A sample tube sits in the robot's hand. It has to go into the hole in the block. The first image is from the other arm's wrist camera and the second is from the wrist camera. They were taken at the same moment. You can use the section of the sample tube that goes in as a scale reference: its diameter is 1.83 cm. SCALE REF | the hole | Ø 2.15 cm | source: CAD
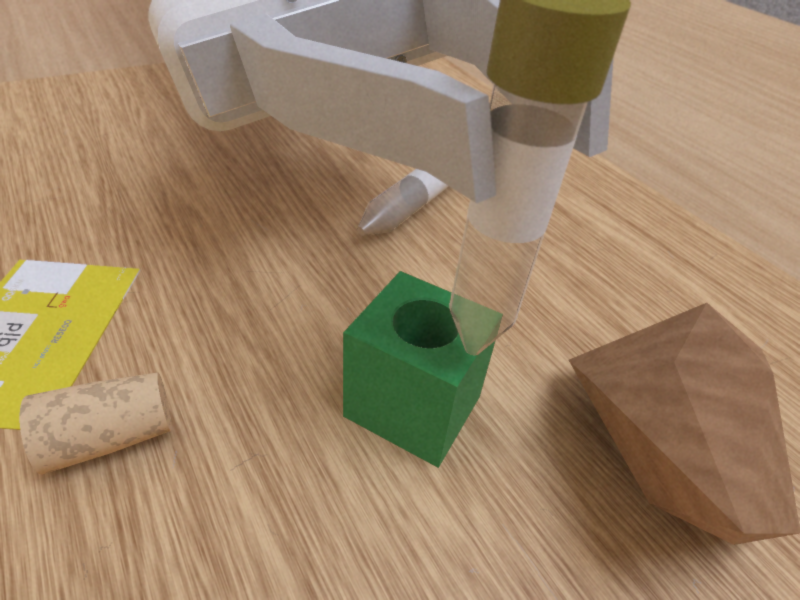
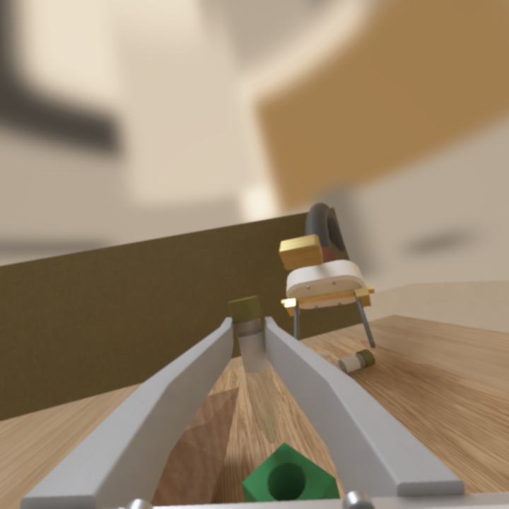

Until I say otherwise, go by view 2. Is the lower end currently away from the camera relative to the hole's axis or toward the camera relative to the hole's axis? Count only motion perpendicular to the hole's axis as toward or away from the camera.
Away

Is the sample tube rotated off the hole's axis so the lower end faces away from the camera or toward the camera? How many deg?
1° toward

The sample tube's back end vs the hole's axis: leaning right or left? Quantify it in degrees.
0°

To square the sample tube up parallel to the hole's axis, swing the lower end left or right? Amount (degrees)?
0°
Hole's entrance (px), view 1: [426, 321]
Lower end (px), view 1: [472, 349]
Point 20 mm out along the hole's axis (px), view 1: [433, 274]
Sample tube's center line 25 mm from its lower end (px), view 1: [489, 286]
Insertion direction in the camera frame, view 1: [-0.07, 0.73, 0.68]
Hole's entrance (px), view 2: [286, 479]
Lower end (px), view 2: [272, 441]
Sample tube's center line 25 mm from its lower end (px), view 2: [263, 400]
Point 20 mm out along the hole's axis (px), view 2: [277, 439]
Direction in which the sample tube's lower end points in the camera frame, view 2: [0.22, 0.96, -0.16]
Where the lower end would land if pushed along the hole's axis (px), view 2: [274, 451]
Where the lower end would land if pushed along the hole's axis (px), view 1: [469, 363]

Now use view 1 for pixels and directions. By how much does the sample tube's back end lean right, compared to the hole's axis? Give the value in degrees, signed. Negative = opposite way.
1
